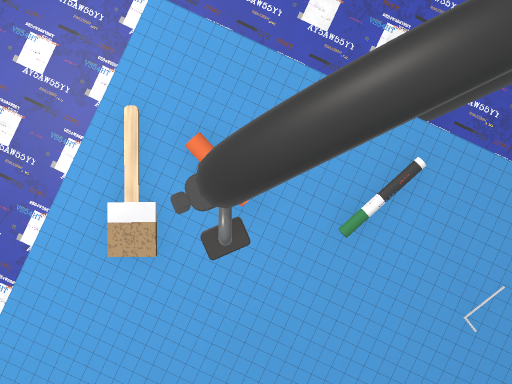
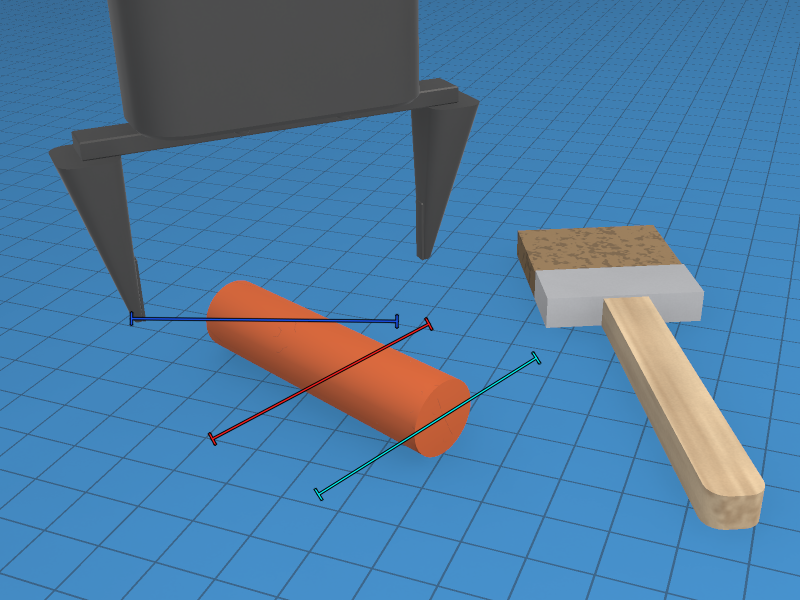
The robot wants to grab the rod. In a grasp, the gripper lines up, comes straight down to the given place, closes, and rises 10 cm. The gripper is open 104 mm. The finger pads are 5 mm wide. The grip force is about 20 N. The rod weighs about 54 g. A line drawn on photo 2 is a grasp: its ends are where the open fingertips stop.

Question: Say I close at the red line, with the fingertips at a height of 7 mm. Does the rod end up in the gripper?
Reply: Yes
